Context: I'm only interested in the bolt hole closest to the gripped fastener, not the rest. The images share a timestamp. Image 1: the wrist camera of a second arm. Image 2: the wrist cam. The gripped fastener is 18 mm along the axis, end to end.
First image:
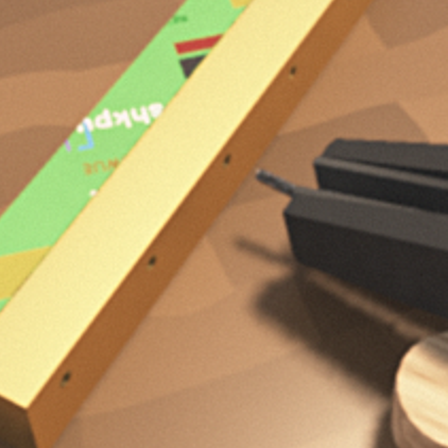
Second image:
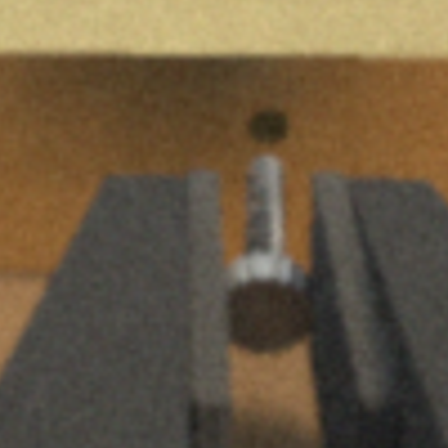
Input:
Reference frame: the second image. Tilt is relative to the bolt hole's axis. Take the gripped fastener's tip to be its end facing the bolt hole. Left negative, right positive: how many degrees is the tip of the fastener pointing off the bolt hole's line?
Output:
2°

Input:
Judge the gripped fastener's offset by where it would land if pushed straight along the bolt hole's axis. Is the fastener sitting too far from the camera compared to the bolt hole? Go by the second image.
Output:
No
